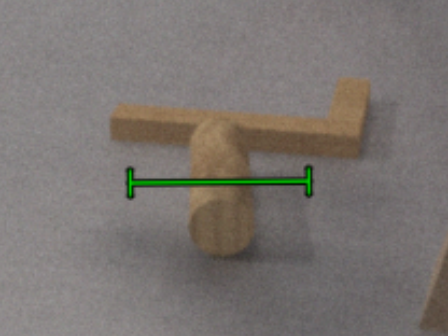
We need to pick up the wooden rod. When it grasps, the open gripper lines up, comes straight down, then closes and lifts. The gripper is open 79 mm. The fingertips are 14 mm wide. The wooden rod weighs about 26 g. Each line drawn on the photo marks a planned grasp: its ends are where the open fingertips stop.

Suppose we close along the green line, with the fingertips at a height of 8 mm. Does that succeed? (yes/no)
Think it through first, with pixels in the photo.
Open fingertips: (130, 183) and (308, 181)
Way in: clear.
The fingers overlap it by 19 mm from their tips.
Width at the pads: 26 mm
Once gripped, the pads press on it head-on.
Weight: about 26 g
Center of mass: (220, 182), 12 mm horizontally from the middle of where it's gripped
The pads can hold that.
Answer: yes
